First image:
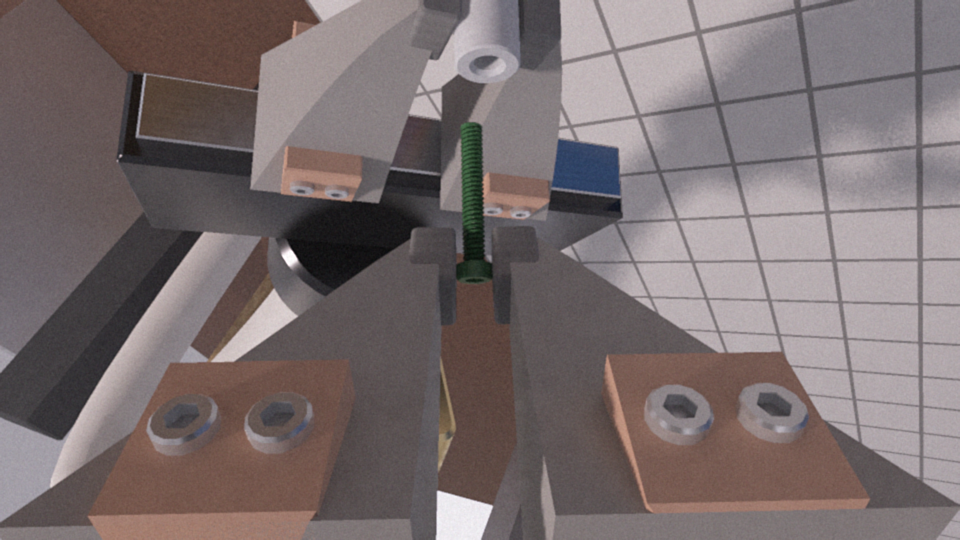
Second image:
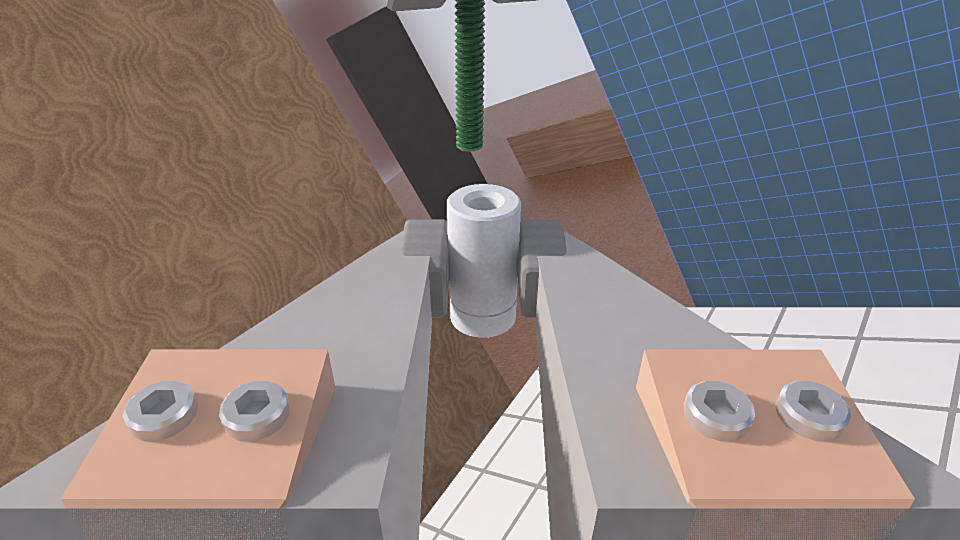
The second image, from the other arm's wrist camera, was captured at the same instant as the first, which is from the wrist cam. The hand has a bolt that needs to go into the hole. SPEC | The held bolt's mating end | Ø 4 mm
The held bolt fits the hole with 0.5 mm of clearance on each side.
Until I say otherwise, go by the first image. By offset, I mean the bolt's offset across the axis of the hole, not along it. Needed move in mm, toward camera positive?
2.3 mm

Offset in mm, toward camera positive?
-2.3 mm
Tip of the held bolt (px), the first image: (471, 126)
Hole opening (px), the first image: (487, 66)
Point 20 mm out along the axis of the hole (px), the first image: (490, 170)
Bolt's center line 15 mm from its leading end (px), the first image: (473, 206)
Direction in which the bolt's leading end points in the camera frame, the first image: [-0.02, -0.97, 0.24]
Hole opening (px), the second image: (483, 200)
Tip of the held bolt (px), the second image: (469, 146)
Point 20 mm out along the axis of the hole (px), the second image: (484, 73)
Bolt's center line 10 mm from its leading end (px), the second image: (469, 77)
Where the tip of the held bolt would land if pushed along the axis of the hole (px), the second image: (470, 210)
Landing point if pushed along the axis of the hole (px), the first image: (470, 74)

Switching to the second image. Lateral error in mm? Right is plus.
-2.1 mm

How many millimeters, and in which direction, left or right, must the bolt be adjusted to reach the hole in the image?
2.1 mm, right

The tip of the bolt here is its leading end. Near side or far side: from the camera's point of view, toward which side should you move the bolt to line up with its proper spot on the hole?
Far side

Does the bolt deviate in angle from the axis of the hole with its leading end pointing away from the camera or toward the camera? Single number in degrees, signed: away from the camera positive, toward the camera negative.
1

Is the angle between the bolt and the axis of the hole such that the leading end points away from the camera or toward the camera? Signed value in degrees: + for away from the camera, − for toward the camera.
1
